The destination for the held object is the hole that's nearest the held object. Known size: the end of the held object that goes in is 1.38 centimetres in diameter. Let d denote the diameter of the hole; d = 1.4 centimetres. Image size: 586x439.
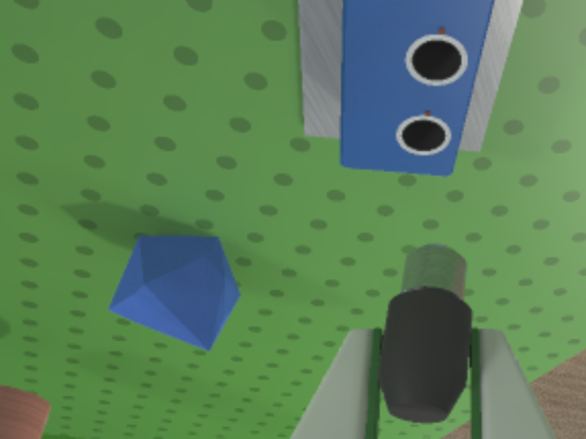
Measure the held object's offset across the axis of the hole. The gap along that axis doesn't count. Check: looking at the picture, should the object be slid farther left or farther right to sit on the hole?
Farther right

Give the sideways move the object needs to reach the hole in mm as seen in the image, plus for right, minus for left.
+1.0 mm

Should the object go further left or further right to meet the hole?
right

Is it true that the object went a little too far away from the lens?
No

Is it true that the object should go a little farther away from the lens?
Yes

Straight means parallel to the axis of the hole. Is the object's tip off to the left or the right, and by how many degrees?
The right, 7°

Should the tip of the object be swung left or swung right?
It should be swung left.
